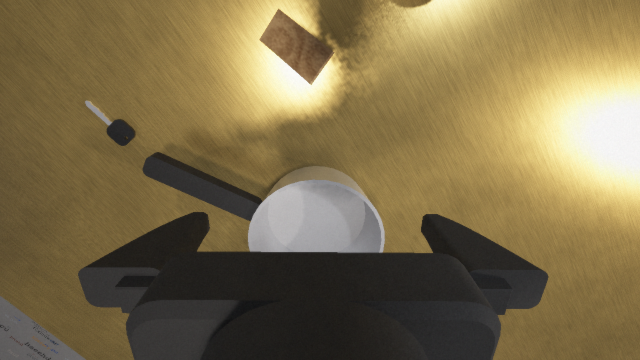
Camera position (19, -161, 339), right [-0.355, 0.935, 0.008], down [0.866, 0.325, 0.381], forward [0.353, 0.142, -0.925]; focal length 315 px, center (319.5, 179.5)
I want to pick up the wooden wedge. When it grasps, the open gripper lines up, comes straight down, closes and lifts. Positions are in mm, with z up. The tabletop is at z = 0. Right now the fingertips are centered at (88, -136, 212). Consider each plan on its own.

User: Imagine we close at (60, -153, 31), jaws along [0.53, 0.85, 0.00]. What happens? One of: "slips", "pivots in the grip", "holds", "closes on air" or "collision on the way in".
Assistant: slips

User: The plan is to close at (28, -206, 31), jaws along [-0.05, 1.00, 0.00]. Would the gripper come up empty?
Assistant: Yes
